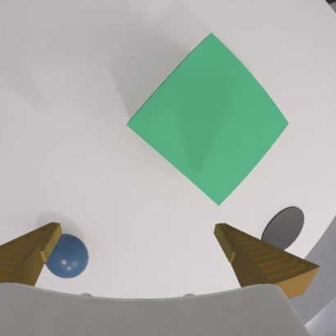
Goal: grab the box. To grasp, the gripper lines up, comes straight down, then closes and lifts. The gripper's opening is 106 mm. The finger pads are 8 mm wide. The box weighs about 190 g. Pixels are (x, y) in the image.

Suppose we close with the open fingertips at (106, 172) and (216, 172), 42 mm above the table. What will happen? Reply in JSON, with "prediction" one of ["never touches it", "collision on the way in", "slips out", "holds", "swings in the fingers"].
{"prediction": "collision on the way in"}
